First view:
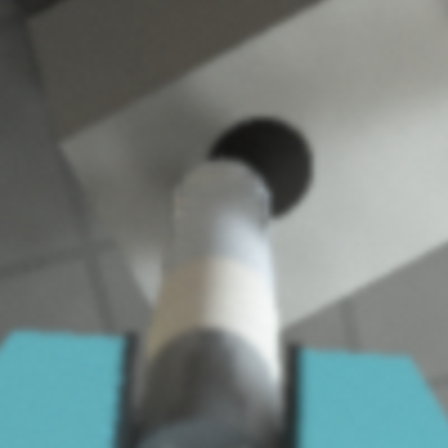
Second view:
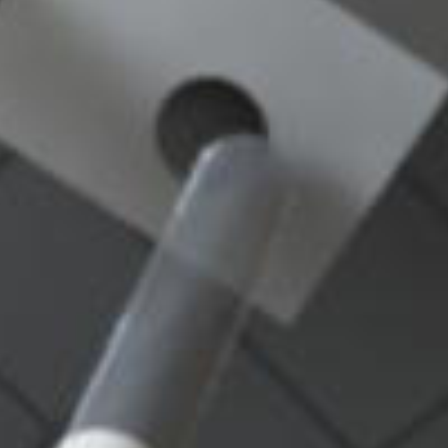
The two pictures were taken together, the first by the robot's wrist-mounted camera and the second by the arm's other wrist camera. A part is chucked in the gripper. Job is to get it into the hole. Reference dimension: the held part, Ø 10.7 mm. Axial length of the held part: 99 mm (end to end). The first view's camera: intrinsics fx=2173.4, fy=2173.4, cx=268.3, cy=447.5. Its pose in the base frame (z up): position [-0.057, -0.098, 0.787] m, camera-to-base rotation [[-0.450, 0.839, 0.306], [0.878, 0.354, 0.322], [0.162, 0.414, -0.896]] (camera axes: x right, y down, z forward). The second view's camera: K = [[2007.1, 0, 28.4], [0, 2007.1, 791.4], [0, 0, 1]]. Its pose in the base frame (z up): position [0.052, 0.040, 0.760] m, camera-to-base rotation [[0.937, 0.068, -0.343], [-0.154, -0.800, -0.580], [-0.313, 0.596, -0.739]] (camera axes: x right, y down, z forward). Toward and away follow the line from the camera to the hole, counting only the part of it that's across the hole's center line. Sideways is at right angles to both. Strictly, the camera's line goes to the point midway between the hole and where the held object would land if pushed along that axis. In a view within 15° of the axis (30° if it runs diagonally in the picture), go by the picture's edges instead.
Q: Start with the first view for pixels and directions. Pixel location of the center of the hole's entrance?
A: [260, 170]

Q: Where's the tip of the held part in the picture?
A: [221, 206]

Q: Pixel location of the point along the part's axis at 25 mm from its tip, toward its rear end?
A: [218, 255]

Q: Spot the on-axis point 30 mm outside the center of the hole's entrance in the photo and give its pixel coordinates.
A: [307, 260]

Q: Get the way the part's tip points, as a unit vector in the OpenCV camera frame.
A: [-0.01, -0.30, 0.95]

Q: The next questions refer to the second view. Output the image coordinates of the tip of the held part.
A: [248, 176]

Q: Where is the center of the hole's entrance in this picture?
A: [211, 135]

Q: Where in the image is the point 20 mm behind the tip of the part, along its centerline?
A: [197, 288]

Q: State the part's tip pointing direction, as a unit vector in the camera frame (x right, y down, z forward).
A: [0.32, -0.74, 0.60]

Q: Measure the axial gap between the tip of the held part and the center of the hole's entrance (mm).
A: 3.9

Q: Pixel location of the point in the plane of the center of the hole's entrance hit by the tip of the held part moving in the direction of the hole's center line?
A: [256, 162]

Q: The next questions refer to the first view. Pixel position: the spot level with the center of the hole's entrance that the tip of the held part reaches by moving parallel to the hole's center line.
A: [216, 195]

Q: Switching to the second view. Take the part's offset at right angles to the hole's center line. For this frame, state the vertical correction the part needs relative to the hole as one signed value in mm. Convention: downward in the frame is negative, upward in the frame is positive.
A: +2.4 mm

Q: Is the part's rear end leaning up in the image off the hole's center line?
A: No

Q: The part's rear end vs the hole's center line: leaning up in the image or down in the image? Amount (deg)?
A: 11° down
